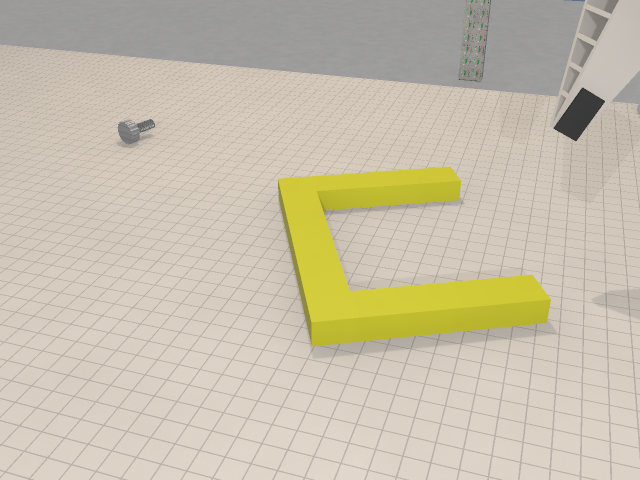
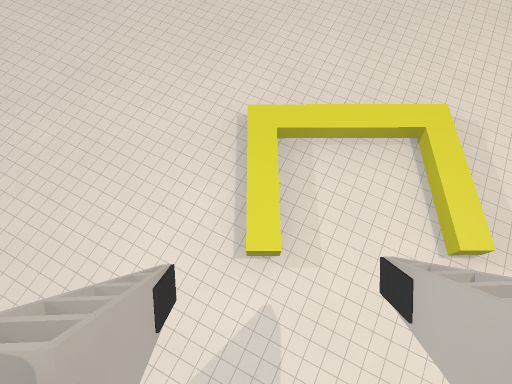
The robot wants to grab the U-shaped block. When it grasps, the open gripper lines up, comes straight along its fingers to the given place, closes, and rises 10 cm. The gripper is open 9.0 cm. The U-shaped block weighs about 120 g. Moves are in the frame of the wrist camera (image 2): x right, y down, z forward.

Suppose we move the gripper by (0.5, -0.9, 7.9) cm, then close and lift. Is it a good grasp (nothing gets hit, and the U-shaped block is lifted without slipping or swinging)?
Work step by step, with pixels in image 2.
Open fingertips: (212, 235) and (340, 230)
Their height above the table: 1.0 cm
Way in: clear.
The fingers overlap it by 1.1 cm from their tips.
Width at the pads: 2.3 cm
Once gripped, the pads press on it head-on.
Weight: about 120 g
Center of mass: (352, 155)
The pads can hold that.
Answer: Yes.
